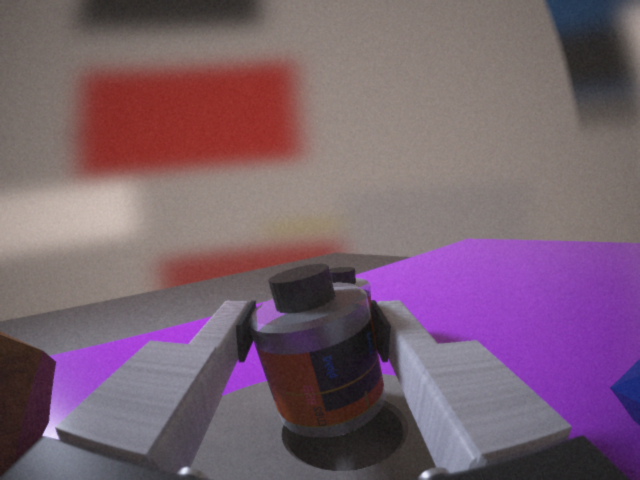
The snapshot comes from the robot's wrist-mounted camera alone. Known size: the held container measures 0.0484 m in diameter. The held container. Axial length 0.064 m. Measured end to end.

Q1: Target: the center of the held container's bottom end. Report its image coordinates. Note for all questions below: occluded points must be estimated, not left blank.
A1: [332, 404]

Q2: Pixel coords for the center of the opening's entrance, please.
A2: [344, 427]

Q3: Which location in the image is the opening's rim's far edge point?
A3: [341, 396]

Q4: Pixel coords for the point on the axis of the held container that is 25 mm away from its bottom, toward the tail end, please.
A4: [320, 359]

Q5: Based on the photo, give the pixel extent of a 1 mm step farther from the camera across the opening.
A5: 1.4

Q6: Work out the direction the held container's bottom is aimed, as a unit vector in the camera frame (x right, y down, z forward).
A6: [0.23, 0.96, 0.14]

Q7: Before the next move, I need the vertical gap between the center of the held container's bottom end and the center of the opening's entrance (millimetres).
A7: 5.0

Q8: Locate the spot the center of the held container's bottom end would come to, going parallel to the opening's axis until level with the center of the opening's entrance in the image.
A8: [333, 413]

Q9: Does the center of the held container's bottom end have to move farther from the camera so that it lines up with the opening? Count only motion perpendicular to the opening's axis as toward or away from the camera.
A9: no

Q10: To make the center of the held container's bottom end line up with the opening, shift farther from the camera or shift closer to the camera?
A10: closer

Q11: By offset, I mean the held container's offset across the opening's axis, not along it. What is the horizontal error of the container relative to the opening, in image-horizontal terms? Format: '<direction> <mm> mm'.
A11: left 4.5 mm

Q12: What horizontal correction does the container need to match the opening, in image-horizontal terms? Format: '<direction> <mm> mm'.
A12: right 4.5 mm

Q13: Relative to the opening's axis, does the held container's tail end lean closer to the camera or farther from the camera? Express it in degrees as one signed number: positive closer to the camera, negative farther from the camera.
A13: +2

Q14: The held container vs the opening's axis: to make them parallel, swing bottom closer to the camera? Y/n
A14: yes

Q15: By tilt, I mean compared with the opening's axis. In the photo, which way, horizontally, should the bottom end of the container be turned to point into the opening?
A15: Left
